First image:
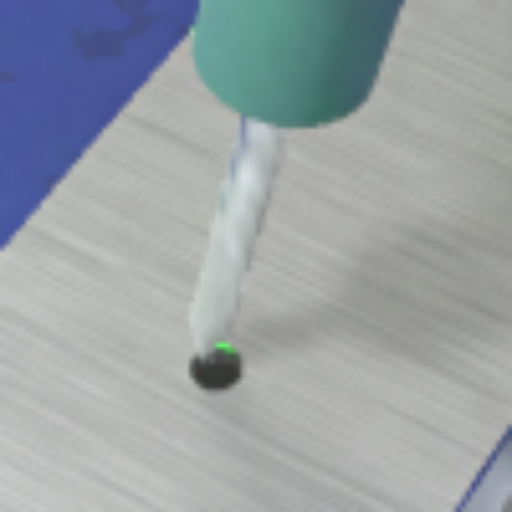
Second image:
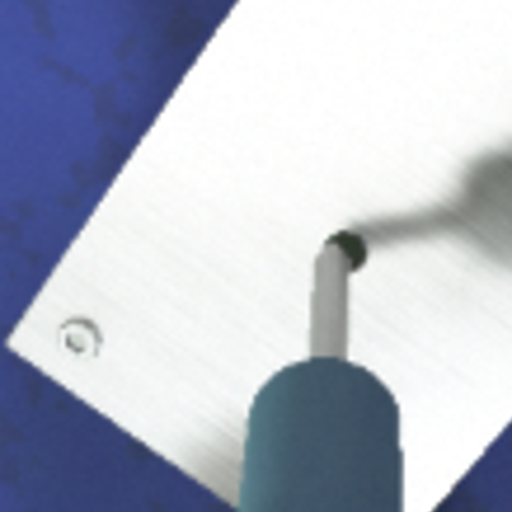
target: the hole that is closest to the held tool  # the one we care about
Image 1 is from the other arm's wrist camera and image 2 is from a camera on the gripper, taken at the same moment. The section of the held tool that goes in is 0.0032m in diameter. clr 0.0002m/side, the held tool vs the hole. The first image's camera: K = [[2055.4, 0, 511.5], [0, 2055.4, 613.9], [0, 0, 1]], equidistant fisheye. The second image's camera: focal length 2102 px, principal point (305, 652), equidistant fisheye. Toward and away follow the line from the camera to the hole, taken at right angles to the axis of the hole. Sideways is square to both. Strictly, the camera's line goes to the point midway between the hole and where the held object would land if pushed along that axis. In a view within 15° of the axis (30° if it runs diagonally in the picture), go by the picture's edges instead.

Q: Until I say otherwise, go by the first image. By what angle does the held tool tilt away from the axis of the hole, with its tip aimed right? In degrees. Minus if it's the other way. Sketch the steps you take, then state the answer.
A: Tip at (201, 357)
30 mm back along its center line: (272, 100)
If it were straight, that would be at (172, 96)
The difference has a component of 99.4 px right
At about 16.21 px/mm, that's 99.4 / 16.21 = 6.1 mm
Its tail end leans asin(6.1 / 30) = 12° that way, so its tip points left
=> -12
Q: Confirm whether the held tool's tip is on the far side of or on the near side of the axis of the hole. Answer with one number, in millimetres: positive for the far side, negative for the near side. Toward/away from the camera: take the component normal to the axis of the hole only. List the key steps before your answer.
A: The first image: tip at (201, 357), hole at (216, 367)
The second image: tip at (332, 243), hole at (344, 252)
Let g be the gap along the axis, d the offset away from the first image's camera, and s the offset to the right in the first image
s ≈ -1.0 mm
In the first image it looks 0.9 mm out along the axis: 0.54 g + 0.84 d + 0.01 s = 0.9
In the second image it looks -0.1 mm out along the axis: 0.44 g - 0.76 d - 0.48 s = -0.1
Solving: g = 0.3 mm, d = 0.9 mm
=> 0.9
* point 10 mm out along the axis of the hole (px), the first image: (208, 291)
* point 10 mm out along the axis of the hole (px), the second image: (319, 297)
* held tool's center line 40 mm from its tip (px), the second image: (323, 462)
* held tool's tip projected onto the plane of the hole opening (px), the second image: (333, 242)
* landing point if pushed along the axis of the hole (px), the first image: (202, 359)
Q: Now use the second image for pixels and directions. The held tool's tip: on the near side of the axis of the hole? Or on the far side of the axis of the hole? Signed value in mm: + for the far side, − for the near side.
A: -0.2
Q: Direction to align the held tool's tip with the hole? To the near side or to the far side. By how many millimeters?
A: far side, 0.2 mm
